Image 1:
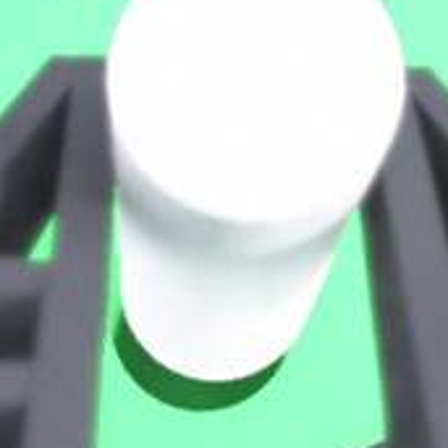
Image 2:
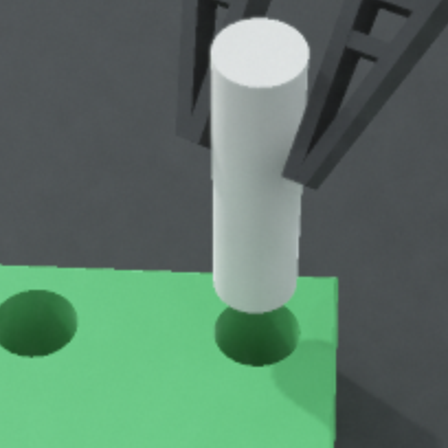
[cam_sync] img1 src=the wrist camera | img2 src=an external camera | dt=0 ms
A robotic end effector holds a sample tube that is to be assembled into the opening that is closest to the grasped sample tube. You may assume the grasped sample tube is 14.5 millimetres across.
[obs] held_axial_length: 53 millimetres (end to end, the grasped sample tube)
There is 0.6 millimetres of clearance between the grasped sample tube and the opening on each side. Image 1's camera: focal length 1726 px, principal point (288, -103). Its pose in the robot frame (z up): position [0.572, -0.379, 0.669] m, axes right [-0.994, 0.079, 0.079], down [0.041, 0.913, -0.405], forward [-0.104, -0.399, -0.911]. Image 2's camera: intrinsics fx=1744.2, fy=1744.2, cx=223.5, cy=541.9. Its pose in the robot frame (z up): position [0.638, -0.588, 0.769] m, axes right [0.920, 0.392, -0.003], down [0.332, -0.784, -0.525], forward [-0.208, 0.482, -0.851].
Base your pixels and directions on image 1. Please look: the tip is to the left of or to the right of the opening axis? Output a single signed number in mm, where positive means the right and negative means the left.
+1
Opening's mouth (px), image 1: (202, 316)
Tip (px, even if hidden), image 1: (215, 285)
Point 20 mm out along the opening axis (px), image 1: (211, 266)
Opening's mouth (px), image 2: (257, 331)
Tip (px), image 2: (255, 284)
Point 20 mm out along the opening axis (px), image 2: (258, 258)
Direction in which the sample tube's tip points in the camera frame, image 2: [0.00, 0.52, 0.85]
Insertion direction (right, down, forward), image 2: [0.00, 0.52, 0.85]
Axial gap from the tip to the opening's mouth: 13 mm
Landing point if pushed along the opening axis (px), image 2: (254, 330)
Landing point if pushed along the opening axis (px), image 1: (209, 316)
